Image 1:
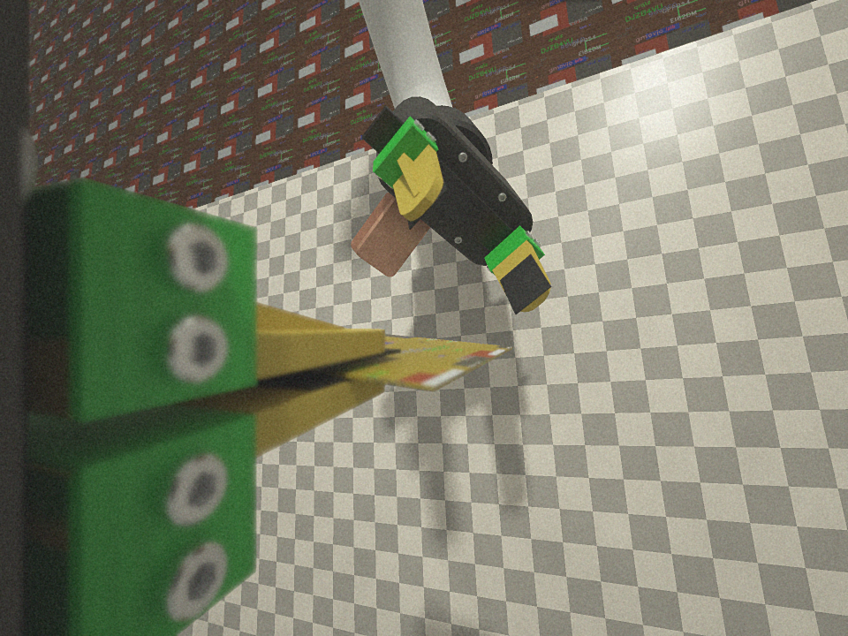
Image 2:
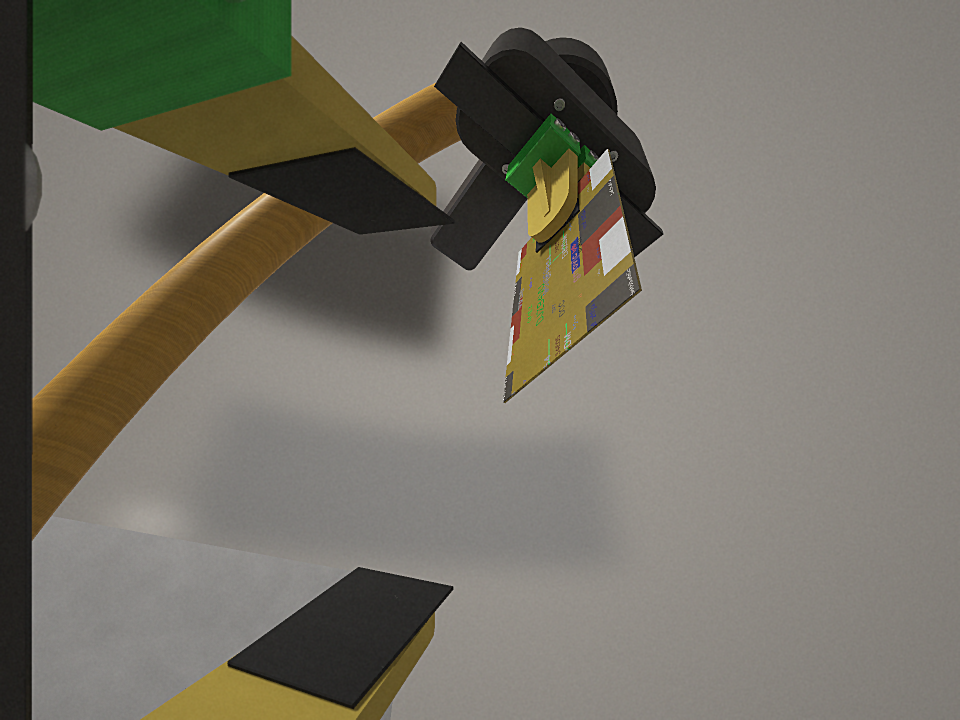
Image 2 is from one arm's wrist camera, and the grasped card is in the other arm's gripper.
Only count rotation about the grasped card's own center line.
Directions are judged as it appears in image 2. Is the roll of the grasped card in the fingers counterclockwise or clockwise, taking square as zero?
Counterclockwise
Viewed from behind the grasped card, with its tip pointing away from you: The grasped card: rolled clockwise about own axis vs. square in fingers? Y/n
Yes
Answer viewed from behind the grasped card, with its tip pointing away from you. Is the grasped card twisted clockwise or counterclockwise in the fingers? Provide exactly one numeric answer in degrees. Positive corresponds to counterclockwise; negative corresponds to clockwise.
-4.0
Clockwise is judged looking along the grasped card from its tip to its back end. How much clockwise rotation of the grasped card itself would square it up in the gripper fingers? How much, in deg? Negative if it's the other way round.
4.0
